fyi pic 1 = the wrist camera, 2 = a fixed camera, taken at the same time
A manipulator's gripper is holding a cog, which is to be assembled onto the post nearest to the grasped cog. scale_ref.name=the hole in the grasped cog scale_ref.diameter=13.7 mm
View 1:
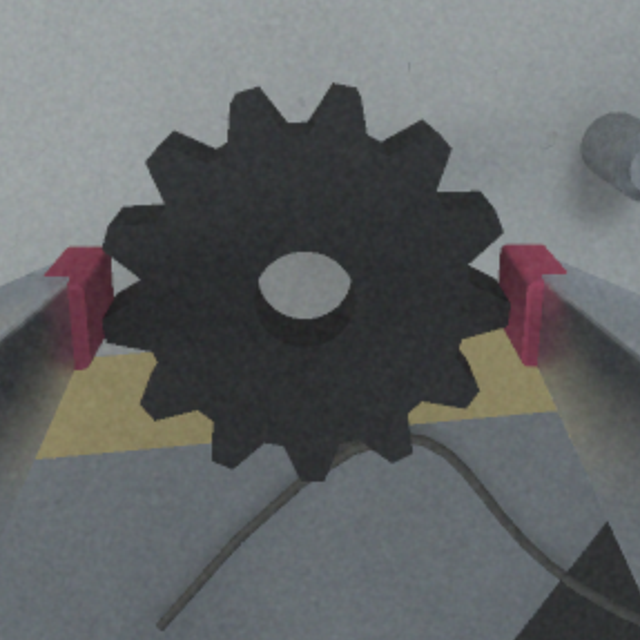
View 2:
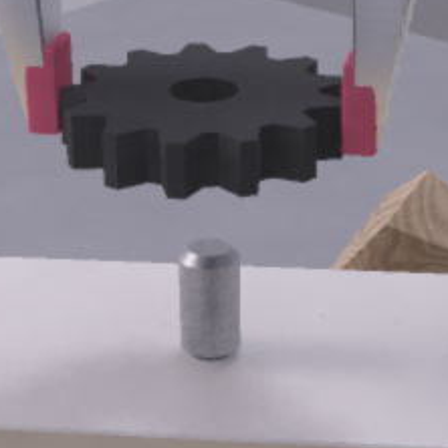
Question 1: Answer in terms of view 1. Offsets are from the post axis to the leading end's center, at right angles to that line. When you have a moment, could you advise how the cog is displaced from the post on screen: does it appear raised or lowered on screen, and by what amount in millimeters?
Lowered, 4.3 mm

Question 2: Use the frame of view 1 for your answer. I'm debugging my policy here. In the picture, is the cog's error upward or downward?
Downward
